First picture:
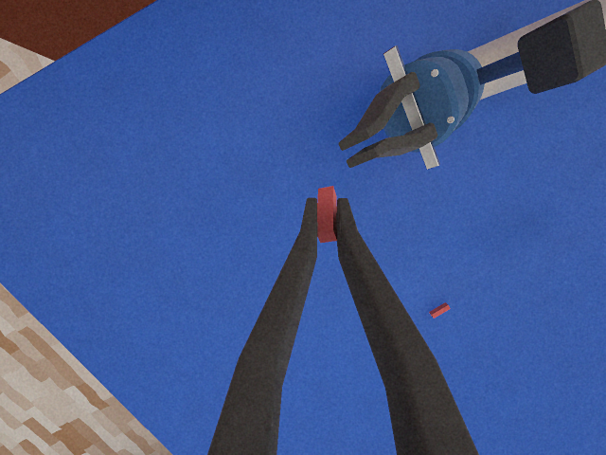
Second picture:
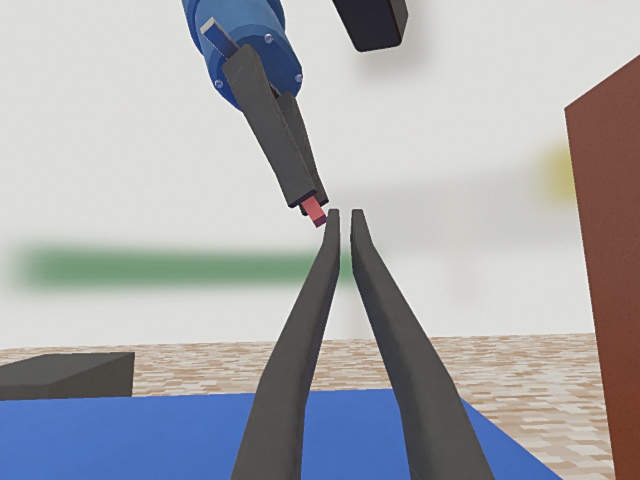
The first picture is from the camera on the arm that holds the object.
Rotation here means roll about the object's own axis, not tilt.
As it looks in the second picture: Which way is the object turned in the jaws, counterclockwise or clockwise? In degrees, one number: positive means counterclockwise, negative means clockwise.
-16

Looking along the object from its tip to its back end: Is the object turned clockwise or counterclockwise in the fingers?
Clockwise
